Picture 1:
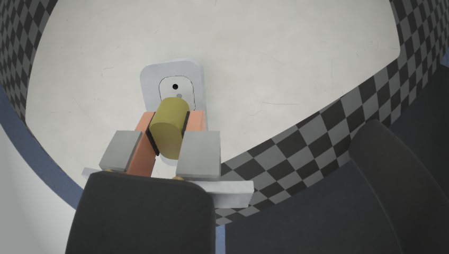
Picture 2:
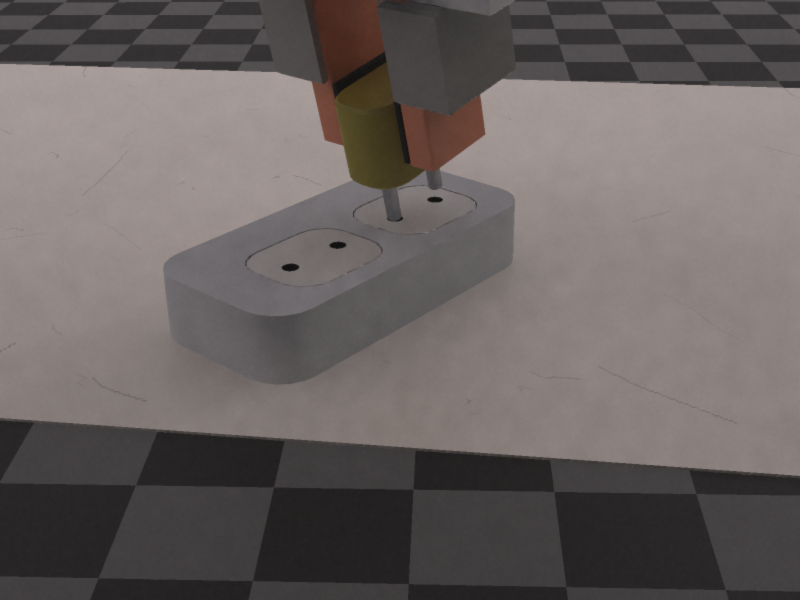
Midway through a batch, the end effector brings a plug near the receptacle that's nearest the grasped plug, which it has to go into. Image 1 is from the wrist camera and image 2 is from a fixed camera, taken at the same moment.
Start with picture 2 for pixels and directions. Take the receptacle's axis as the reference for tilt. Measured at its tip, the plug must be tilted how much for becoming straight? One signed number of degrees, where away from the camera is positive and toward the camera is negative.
-9°

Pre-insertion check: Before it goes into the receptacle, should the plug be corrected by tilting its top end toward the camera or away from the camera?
Its top end should be tilted 9° away from the camera.

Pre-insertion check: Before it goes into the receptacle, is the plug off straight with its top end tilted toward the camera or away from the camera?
Its top end is tilted 9° toward the camera.

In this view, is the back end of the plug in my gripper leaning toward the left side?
Yes

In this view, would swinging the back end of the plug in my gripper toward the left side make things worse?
Yes

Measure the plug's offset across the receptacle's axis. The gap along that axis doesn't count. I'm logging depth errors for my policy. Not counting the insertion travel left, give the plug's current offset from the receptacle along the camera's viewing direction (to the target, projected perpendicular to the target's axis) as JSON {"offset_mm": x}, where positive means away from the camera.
{"offset_mm": -7}
